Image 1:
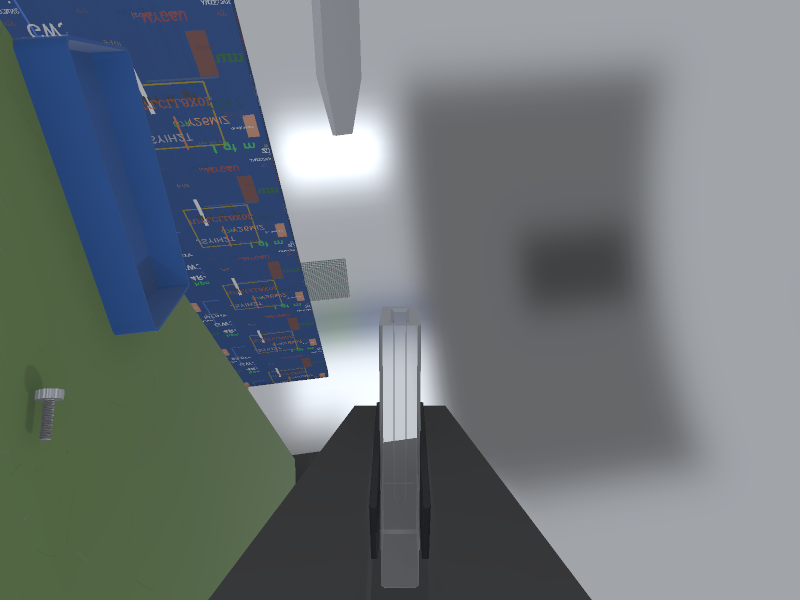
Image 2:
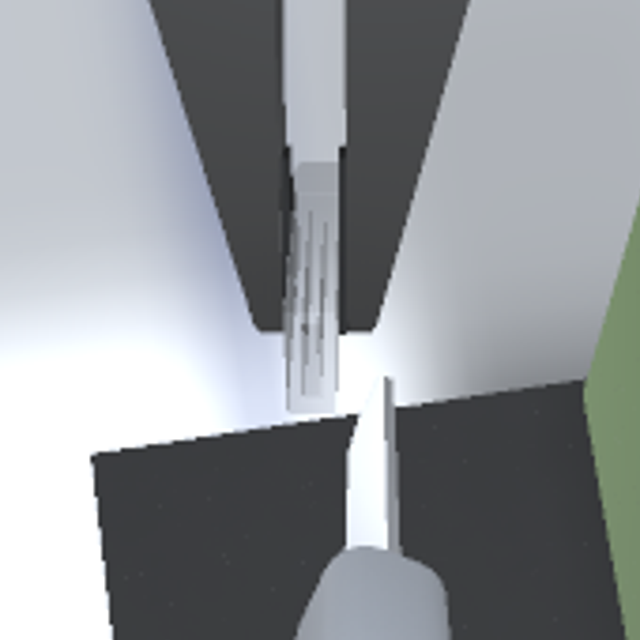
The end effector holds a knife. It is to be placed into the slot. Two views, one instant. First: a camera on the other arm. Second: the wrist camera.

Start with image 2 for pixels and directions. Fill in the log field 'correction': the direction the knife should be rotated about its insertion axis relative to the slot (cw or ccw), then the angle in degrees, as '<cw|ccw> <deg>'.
ccw 24
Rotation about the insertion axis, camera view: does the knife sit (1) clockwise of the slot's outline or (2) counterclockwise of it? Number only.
1
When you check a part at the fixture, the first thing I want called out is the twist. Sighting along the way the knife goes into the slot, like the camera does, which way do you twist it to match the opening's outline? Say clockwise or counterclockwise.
counterclockwise
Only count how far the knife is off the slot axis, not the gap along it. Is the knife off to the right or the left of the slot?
It's off to the right.
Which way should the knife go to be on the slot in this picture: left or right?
left
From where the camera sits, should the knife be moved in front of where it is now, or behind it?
behind
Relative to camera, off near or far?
Near
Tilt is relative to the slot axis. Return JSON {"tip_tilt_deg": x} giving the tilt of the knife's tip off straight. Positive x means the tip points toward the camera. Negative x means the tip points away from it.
{"tip_tilt_deg": -13}
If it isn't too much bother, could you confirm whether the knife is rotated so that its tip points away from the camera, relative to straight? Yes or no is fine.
Yes
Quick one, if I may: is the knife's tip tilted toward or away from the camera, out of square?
Away
